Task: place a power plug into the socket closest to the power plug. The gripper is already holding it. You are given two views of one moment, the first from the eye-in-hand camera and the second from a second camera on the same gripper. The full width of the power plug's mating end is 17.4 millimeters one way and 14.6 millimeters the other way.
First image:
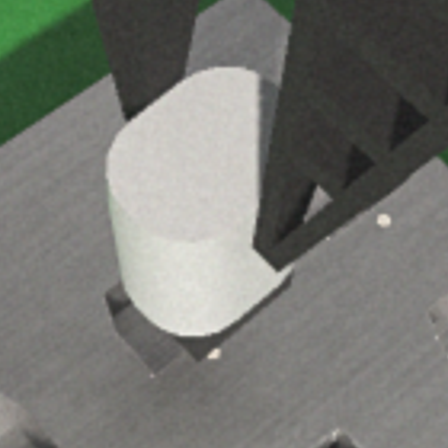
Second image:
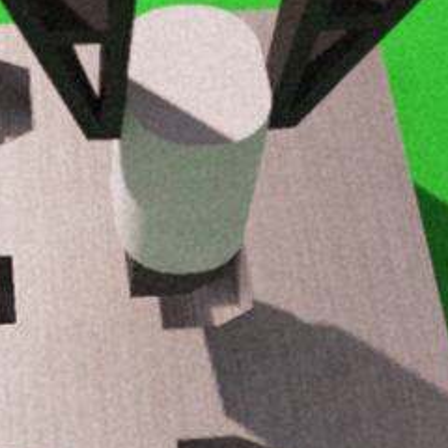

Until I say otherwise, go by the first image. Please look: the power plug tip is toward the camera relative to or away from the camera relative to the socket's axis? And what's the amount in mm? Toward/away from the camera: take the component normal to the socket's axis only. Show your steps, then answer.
The first image: bottom at (210,289), socket at (167,304)
The second image: bottom at (170,247), socket at (202,275)
Let g be the gap along the axis, d the offset away from the first image's camera, and s the offset to the right in the first image
s ≈ 5.8 mm
In the first image it looks 3.1 mm out along the axis: 0.45 g + 0.89 d - 0.03 s = 3.1
In the second image it looks 2.9 mm out along the axis: 0.42 g - 0.45 d - 0.79 s = 2.9
Solving: g = 14.1 mm, d = -3.5 mm
Answer: 3.5 mm toward
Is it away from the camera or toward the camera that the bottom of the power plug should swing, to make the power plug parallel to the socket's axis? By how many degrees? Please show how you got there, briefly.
If it were straight, the power plug would be seen about 28° from end-on
It's seen about 22° from end-on
Its top leans 28 - 22 = 6° toward the camera, so its bottom points away from the camera
Answer: 6 deg toward
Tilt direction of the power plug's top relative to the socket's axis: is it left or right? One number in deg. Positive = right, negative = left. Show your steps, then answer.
Bottom at (210,289)
30 mm back along its center line: (208,194)
If it were straight, that would be at (234,176)
The difference has a component of 22.9 px left
At about 8.29 px/mm, that's 22.9 / 8.29 = 2.8 mm
Its top leans asin(2.8 / 30) = 5° that way, so its bottom points right
Answer: -5
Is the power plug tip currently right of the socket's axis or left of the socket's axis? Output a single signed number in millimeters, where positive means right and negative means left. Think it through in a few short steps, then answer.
Bottom at (210,289), socket at (167,304)
Gap along the axis ≈ 14.1 mm
Pushed straight in, it lands at (200,331)
Its miss has a component of 38.0 px right
Scale that way ≈ 6.61 px/mm
Offset = 38.0 / 6.61 = 5.7 mm
Answer: +5.7
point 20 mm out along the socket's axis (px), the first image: (177,240)
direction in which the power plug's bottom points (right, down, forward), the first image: [0.09, 0.38, 0.92]
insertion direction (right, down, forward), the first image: [-0.02, 0.46, 0.89]
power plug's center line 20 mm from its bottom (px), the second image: (181,170)
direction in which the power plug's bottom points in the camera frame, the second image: [-0.02, 0.57, 0.82]
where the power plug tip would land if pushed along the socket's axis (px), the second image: (163,283)
